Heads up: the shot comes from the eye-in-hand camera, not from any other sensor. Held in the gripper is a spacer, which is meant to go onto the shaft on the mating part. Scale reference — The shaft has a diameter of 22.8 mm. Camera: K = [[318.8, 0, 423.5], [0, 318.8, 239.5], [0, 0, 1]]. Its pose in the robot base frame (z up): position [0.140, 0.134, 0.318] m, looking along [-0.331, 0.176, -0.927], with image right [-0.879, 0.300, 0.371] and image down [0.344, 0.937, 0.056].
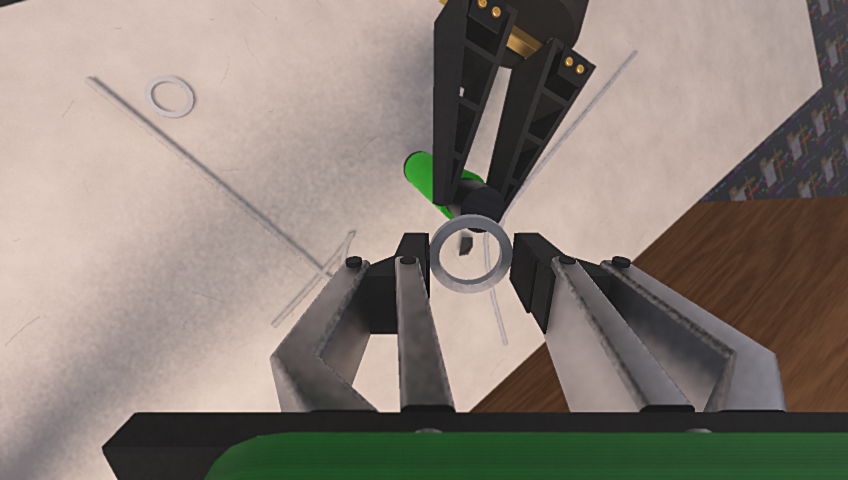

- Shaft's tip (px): [482, 210]
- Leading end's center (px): [469, 252]
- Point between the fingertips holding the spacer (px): [470, 256]
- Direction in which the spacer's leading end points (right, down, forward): [0.00, -0.37, 0.93]
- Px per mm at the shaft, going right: 1.9
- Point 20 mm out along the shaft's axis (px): [502, 223]
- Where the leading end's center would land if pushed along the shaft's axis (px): [445, 228]
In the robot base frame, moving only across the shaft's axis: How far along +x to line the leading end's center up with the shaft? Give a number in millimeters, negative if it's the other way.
-19.0
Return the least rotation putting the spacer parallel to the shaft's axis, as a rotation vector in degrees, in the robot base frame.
[-2, -13, 4]
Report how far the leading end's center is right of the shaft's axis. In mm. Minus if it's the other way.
-18.3
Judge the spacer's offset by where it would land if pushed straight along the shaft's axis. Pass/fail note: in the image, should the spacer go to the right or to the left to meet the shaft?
To the right
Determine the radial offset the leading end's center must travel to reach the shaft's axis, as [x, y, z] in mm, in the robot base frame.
[-19.0, -2.4, 4.9]
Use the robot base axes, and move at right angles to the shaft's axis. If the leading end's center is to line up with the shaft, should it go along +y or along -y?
-y
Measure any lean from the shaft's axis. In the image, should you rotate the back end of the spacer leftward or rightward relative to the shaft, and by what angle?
Rightward, 14°
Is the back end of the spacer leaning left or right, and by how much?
Left, 14°
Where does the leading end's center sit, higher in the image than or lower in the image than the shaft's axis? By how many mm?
Lower, 7.5 mm
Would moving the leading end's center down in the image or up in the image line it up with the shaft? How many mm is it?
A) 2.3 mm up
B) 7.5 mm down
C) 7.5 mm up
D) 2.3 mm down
C
